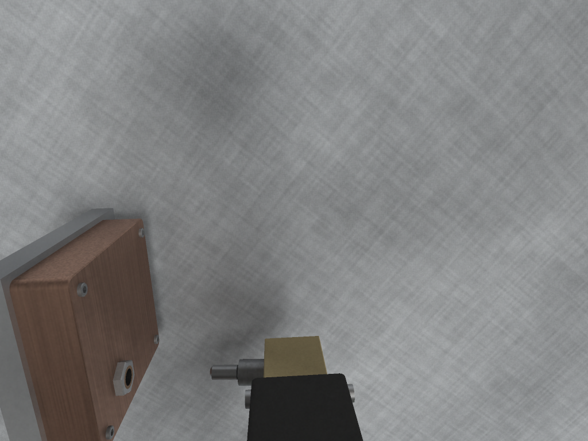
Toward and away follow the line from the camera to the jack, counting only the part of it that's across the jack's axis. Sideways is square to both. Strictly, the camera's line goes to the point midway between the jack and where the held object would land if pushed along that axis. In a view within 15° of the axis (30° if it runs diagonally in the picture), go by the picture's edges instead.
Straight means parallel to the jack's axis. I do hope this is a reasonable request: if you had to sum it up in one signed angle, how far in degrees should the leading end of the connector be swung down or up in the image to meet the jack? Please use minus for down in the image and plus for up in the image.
-2°
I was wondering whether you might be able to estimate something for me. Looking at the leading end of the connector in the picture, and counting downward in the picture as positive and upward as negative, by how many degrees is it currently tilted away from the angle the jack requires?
-2°
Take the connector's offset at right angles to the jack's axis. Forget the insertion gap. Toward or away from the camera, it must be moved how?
Toward the camera
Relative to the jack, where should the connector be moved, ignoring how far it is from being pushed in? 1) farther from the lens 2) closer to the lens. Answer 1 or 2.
2
